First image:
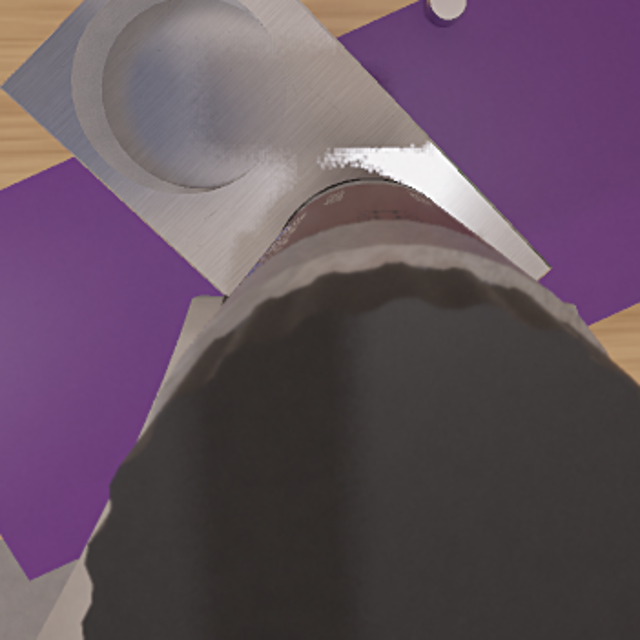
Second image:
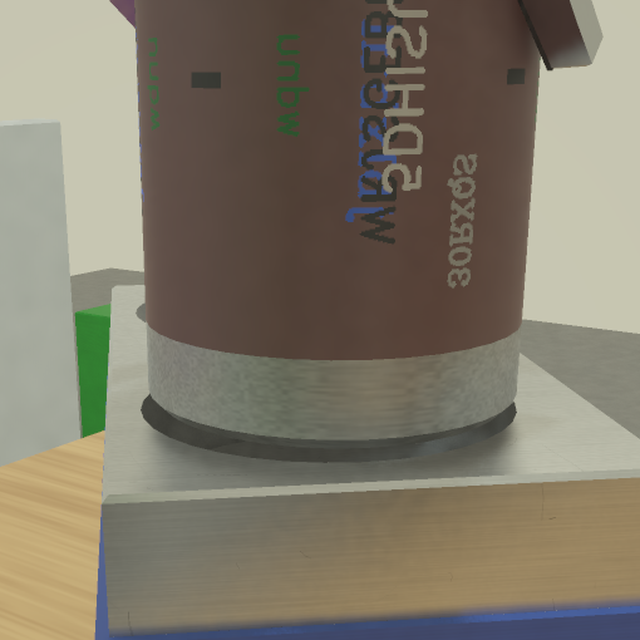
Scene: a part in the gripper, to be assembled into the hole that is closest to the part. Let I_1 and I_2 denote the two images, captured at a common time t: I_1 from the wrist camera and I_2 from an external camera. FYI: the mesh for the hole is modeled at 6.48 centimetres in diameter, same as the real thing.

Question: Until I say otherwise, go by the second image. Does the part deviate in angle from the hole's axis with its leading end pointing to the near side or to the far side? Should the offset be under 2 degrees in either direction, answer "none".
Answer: none
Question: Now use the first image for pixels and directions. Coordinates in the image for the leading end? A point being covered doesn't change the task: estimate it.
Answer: x=371, y=275
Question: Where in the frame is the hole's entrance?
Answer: x=369, y=275
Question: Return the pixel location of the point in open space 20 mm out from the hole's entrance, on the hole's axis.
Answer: x=371, y=296
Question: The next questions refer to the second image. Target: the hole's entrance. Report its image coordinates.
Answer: x=326, y=402
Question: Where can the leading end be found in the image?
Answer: x=330, y=394
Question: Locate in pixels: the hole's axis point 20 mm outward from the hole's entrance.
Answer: x=327, y=288
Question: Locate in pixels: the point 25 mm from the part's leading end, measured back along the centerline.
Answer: x=332, y=250
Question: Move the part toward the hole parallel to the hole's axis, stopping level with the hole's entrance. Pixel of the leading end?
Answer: x=330, y=402
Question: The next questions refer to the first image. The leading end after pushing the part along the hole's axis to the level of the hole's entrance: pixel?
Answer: x=371, y=274
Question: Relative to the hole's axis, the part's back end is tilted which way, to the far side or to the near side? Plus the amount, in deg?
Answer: 0.0 degrees
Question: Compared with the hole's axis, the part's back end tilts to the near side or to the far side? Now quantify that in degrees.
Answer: 0.0 degrees
